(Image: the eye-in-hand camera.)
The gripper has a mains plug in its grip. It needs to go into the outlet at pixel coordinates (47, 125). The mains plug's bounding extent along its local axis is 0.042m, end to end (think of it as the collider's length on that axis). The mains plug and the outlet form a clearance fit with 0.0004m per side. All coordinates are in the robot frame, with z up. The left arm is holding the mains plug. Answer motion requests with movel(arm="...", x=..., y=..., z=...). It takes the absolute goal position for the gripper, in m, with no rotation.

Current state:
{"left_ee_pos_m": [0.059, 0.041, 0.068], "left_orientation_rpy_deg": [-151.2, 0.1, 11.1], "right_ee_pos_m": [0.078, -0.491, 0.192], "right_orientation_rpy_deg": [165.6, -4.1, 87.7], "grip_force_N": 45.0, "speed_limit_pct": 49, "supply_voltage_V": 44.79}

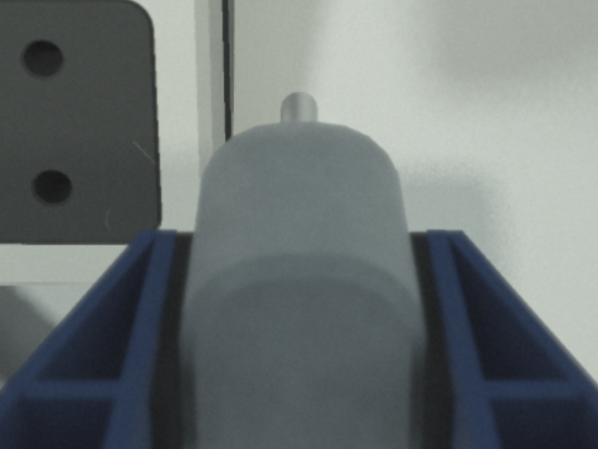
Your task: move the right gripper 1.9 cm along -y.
movel(arm="right", x=0.078, y=-0.510, z=0.192)
